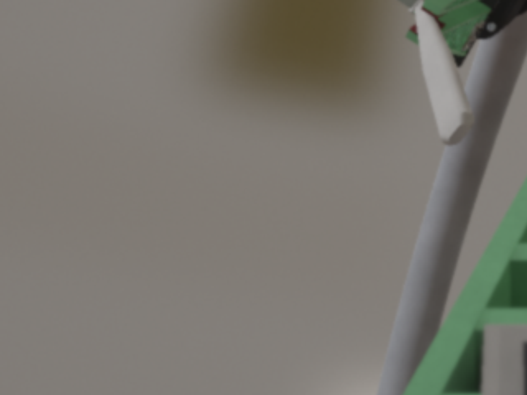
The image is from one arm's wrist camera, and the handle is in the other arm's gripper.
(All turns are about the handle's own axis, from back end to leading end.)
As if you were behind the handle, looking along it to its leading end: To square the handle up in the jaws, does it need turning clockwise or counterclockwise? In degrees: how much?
clockwise, 10°
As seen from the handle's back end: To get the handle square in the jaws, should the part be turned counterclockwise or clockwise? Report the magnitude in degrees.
clockwise, 10°
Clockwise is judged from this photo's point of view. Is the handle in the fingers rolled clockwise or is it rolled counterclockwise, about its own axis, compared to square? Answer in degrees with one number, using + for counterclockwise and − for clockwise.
-10
